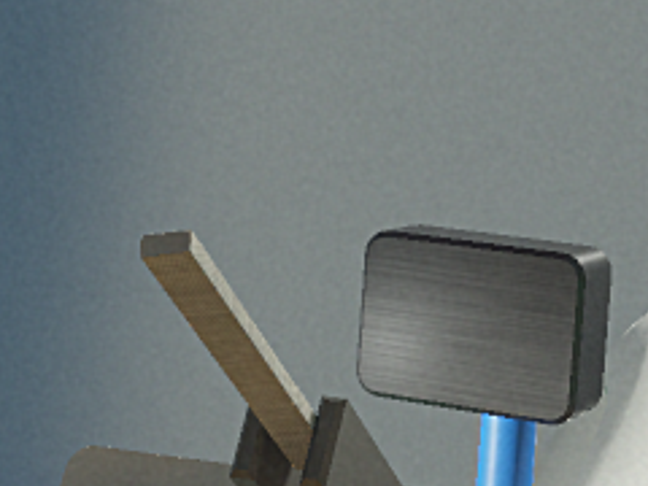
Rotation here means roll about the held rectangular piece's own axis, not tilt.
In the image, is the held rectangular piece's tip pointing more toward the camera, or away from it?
toward
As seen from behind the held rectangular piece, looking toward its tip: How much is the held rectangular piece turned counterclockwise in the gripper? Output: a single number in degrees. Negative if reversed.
-13
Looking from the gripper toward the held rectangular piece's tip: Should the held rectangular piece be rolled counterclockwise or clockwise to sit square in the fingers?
counterclockwise
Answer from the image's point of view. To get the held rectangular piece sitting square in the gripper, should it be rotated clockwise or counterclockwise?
clockwise
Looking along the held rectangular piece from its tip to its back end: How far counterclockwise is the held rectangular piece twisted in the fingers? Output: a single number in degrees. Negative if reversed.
13
